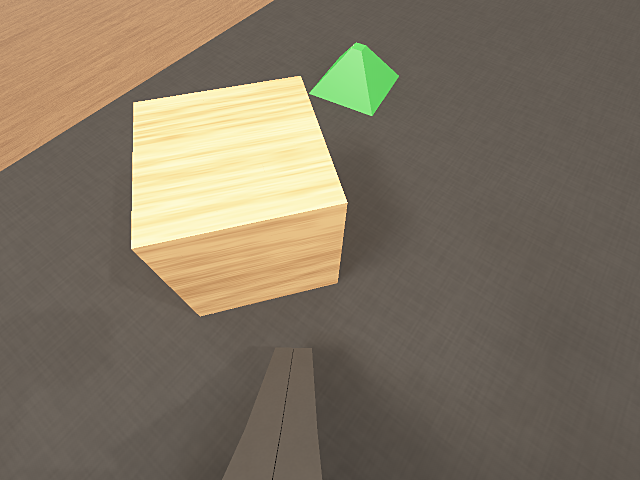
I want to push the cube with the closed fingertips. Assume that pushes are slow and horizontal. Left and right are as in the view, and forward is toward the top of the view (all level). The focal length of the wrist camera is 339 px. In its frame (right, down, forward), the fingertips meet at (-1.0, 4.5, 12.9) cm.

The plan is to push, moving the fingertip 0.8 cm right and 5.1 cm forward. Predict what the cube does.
It slides, and turns counterclockwise by about 20° (seen from above).

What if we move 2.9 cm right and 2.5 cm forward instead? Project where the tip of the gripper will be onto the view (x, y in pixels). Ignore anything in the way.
(366, 295)

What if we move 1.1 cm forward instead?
(295, 328)
